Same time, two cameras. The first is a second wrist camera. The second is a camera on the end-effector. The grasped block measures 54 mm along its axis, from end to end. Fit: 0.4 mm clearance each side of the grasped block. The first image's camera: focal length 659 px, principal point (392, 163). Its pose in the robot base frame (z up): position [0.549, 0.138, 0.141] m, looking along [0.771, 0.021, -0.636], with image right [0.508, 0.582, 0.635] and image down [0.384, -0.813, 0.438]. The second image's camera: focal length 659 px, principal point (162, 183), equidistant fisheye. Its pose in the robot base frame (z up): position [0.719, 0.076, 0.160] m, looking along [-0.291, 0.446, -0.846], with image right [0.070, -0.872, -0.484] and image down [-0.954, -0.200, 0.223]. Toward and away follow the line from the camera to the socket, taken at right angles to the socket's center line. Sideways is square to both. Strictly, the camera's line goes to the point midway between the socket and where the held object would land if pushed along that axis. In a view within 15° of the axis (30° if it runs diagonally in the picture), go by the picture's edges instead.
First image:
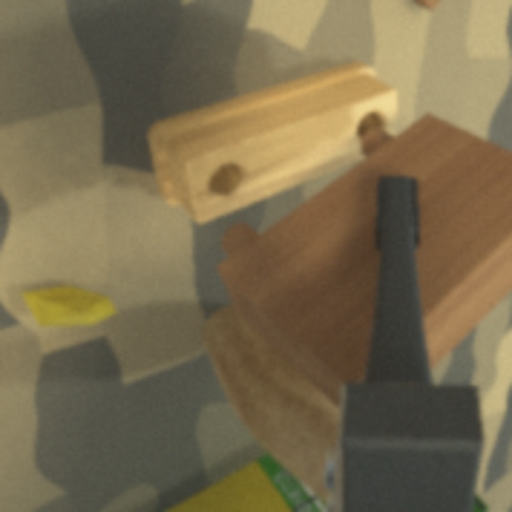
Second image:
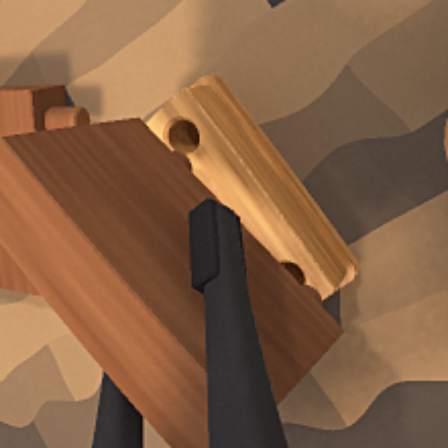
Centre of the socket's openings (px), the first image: (304, 152)
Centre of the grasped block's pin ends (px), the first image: (306, 186)
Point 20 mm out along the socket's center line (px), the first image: (351, 188)
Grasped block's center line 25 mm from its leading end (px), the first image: (377, 232)
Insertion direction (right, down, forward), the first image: [-0.64, -0.44, 0.64]
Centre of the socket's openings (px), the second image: (234, 208)
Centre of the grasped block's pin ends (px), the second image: (241, 232)
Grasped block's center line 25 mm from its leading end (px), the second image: (184, 260)
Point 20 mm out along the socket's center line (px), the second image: (198, 231)
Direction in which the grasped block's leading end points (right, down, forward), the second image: [0.55, -0.16, 0.82]
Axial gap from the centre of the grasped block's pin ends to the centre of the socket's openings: 9.5 mm
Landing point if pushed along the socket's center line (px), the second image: (256, 221)
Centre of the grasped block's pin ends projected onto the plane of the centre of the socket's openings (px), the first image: (286, 168)
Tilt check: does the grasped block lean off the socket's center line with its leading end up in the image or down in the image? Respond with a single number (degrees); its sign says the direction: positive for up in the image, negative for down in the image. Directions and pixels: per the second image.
-3.2
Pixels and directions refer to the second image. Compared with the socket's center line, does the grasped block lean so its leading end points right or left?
Right
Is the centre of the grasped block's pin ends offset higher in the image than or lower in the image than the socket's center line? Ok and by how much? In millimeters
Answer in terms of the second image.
Lower, 2.4 mm
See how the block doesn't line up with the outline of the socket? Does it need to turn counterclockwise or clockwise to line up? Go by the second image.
clockwise
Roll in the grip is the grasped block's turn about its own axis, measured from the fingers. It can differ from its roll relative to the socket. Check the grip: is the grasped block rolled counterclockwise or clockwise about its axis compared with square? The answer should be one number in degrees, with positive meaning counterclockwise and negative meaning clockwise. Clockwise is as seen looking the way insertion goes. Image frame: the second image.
11.4
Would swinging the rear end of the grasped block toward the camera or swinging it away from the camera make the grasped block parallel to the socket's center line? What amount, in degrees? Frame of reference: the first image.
Toward, 2.4°
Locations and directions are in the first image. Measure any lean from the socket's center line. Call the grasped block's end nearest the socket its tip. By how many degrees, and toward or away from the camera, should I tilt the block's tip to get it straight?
2.4 degrees, away from the camera.
